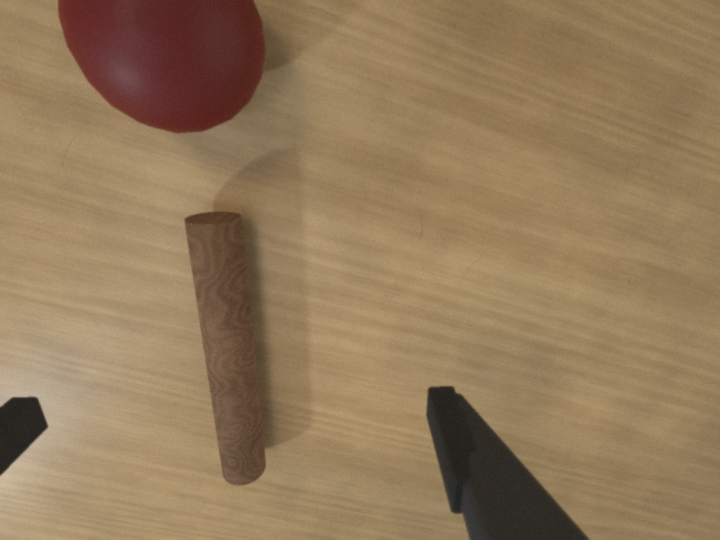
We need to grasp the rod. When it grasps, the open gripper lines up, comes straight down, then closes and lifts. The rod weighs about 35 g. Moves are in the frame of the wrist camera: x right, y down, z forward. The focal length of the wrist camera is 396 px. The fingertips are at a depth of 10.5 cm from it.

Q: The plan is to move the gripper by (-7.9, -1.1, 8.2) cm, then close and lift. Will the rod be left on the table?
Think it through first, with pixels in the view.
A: Open fingertips: (15, 325) and (231, 320)
Their height above the table: 0.9 cm
Way in: a finger hits the rod at (223, 327).
Answer: Yes.

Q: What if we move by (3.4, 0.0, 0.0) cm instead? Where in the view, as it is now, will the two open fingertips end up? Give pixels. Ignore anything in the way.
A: (173, 411) and (552, 401)

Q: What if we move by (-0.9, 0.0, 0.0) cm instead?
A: (9, 411) and (392, 401)

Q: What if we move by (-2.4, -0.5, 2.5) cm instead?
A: (29, 367) and (340, 360)

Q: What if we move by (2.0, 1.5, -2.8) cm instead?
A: (36, 537) and (551, 520)
